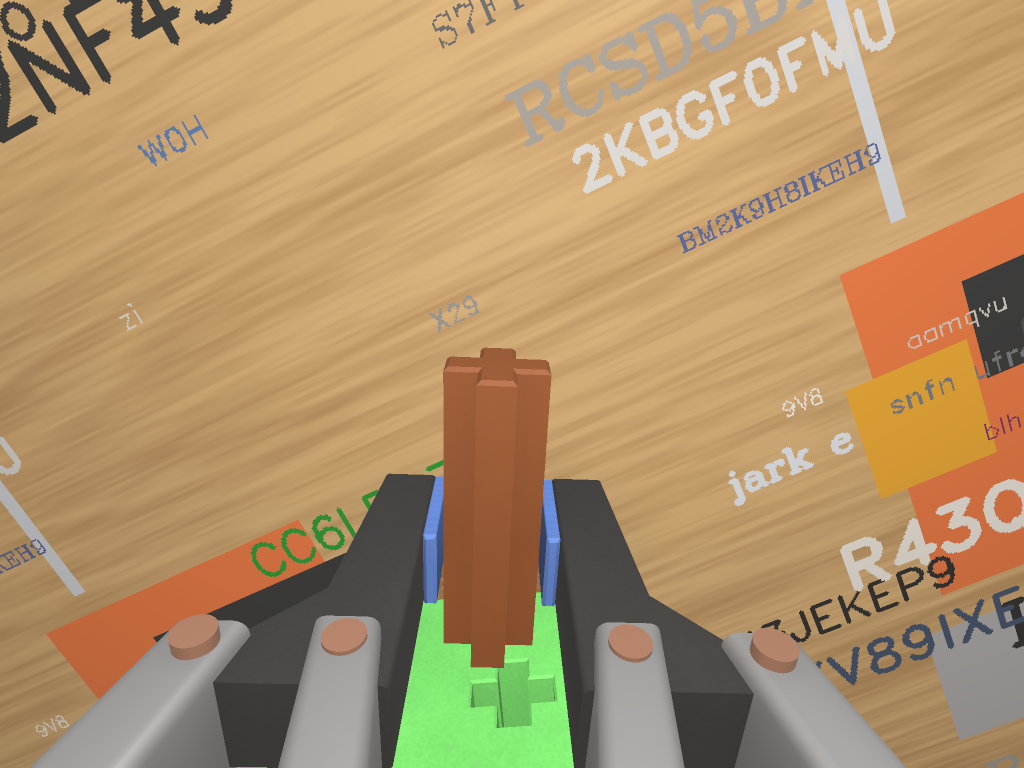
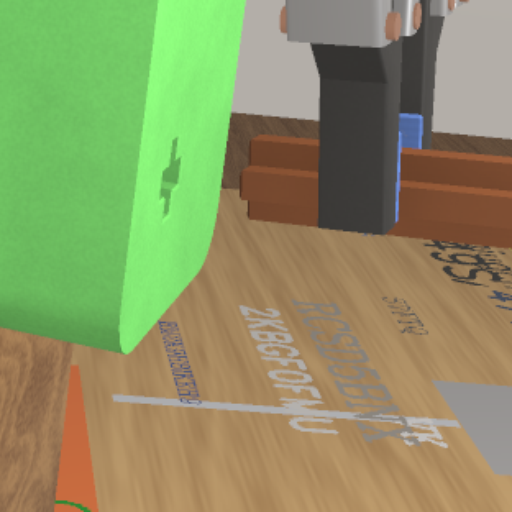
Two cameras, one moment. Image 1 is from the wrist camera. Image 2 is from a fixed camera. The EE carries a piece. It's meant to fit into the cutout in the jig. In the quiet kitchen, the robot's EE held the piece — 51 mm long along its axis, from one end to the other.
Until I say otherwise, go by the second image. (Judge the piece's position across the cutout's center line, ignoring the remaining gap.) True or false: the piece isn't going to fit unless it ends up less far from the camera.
True
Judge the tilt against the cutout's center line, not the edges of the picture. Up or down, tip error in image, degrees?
Down 4°
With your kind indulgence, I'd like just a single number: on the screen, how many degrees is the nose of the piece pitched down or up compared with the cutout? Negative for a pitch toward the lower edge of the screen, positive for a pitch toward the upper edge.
-4°
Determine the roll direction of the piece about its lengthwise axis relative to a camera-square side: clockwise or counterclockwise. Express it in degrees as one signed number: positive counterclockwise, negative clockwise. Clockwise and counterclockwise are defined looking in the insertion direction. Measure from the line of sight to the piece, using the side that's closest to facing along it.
14
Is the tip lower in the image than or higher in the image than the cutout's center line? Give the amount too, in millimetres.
3 mm higher
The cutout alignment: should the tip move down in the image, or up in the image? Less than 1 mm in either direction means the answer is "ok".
down
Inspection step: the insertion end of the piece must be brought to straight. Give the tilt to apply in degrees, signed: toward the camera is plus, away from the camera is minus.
8°
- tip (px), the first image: [488, 634]
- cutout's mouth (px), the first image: [512, 690]
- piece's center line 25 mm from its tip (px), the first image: [492, 515]
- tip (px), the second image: [251, 176]
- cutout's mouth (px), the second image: [171, 178]
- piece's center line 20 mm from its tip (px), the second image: [355, 187]
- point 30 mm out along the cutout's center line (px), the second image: [328, 208]
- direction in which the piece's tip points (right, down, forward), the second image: [-0.92, -0.08, 0.37]
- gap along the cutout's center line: 15 mm
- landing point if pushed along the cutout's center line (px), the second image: [177, 162]
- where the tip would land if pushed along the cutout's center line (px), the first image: [495, 702]
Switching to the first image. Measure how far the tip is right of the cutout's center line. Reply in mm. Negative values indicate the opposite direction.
-3
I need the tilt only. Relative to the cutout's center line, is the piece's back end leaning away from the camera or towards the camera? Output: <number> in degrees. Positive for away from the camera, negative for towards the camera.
-7
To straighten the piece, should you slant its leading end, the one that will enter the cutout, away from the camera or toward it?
toward
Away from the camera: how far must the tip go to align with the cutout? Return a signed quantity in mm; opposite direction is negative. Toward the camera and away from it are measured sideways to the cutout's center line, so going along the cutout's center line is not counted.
2
